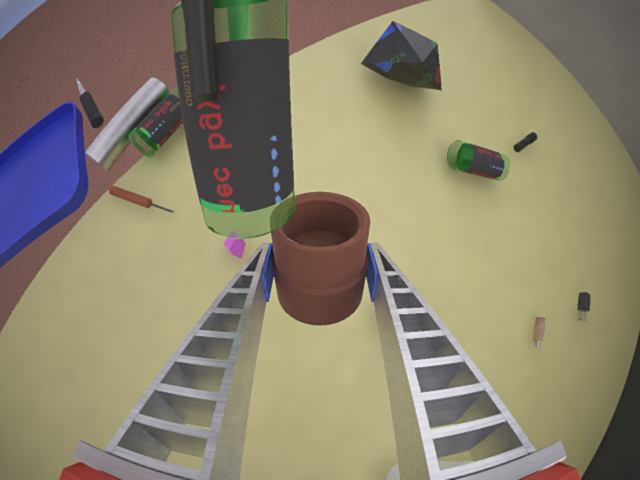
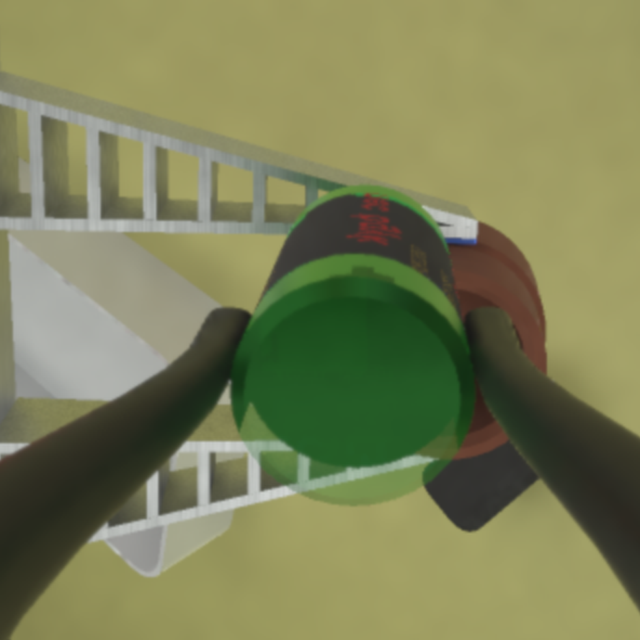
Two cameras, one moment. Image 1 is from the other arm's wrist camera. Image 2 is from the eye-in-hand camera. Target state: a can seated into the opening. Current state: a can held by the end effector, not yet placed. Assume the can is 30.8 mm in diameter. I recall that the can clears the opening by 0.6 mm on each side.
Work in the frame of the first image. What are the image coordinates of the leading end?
[250, 215]

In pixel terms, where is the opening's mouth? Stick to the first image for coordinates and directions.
[320, 217]

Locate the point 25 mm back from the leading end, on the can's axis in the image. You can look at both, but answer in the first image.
[240, 143]

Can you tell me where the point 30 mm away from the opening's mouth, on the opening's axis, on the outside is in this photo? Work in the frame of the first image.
[320, 146]

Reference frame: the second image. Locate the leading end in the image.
[365, 265]

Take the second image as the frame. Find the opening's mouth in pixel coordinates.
[446, 367]

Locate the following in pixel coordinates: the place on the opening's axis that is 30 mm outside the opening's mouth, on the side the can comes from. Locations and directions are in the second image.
[444, 425]

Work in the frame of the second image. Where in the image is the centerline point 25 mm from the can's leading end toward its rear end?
[362, 303]

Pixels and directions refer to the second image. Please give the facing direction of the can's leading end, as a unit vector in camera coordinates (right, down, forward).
[0.00, -0.27, 0.96]

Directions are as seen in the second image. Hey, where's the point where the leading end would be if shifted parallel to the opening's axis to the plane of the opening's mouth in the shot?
[371, 249]

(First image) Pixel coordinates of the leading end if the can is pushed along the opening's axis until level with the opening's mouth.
[255, 243]

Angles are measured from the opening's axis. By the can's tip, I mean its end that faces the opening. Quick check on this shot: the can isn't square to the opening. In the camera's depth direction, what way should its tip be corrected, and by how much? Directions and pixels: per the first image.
Away from the camera, 3.3°

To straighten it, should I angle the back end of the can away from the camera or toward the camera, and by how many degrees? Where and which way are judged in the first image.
Toward the camera, 3.3 degrees

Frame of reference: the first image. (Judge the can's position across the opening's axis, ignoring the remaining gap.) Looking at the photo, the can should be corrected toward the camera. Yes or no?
No

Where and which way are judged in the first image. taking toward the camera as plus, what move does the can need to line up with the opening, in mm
-12.8 mm
